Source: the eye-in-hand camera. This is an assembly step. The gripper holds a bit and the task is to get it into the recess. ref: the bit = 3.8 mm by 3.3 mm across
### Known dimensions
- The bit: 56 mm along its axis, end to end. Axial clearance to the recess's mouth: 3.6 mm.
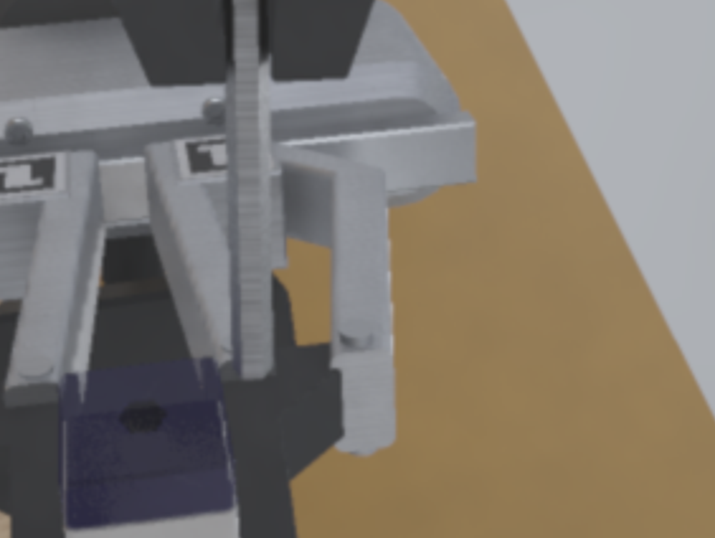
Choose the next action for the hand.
Twist the bit 6 degrees counterclockwise, as seen from its back end. Move the bit 10.5 mm left and 0.9 mm to the near side. Then slide it straight in.
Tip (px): [252, 368]
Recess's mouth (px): [141, 415]
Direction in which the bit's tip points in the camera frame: [0.02, 0.91, 0.42]
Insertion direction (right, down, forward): [0.05, 0.90, 0.42]
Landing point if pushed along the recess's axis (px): [253, 399]
